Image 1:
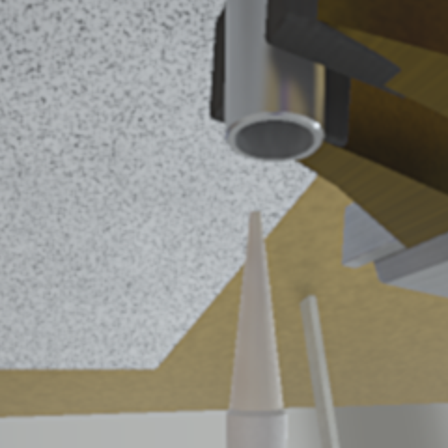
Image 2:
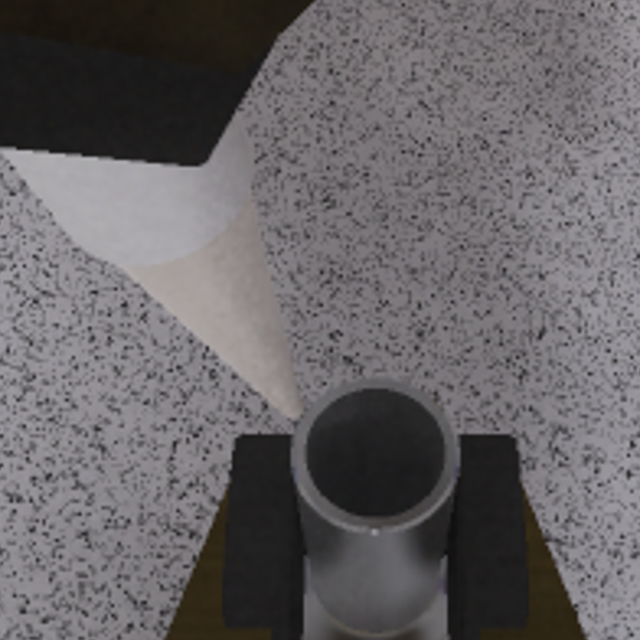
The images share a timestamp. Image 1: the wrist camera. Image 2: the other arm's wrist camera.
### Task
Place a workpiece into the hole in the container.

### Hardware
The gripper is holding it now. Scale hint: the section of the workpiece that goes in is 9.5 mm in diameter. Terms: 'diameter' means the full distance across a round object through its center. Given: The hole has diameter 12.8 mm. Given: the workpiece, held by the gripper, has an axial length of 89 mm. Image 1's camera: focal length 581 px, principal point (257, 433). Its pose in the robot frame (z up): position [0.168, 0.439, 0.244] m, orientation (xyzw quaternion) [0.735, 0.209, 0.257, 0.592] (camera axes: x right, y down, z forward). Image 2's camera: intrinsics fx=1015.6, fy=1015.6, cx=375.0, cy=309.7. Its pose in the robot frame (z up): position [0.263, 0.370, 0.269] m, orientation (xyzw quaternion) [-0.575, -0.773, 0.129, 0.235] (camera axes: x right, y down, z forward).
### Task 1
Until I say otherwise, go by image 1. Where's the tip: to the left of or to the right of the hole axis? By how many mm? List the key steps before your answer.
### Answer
Tip at (255, 212), hole at (274, 141)
Gap along the axis ≈ 8.8 mm
Pushed straight in, it lands at (255, 159)
Its miss has a component of 18.3 px to the left
Scale that way ≈ 6.14 px/mm
Offset = 18.3 / 6.14 = 3.0 mm
Answer: left, 3.0 mm

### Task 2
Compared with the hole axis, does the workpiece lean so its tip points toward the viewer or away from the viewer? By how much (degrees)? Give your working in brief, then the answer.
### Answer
If it were straight, the workpiece would be seen about 69° from end-on
It's seen about 79° from end-on
Its back end leans 79 - 69 = 10° away from the viewer, so its tip points toward the viewer
Answer: toward, 10°

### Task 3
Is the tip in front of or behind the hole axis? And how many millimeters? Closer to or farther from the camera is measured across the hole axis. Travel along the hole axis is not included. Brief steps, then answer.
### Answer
Image 1: tip at (255, 212), hole at (274, 141)
Image 2: tip at (292, 408), hole at (375, 450)
Let g be the gap along the axis, d the offset away from image 1's camera, and s the offset to the right in image 1
s ≈ -3.0 mm
In image 1 it looks 10.7 mm out along the axis: 0.9 g + 0.44 d + 0.01 s = 10.7
In image 2 it looks -6.9 mm across the axis (right is positive): -0.9 d + 0.44 s = -6.9
Solving: g = 8.9 mm, d = 6.2 mm
Answer: behind, 6.2 mm

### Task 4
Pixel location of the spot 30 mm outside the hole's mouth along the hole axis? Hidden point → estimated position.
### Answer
(272, 331)

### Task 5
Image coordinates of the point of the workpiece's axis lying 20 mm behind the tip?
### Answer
(255, 332)

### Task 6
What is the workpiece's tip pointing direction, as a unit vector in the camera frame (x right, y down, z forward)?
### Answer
[0.00, -0.99, -0.17]

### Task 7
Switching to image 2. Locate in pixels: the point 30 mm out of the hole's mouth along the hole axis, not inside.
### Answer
(375, 264)

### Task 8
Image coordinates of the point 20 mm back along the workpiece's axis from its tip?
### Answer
(227, 297)

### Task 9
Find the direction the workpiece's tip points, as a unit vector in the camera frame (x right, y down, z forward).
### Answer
[0.15, 0.45, 0.88]

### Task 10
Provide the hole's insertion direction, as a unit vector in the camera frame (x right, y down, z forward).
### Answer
[0.00, 0.53, 0.85]

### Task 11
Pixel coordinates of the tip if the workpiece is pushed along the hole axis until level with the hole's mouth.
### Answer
(299, 451)

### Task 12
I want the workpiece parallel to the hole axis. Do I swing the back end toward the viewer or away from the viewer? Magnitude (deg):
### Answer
away, 4°
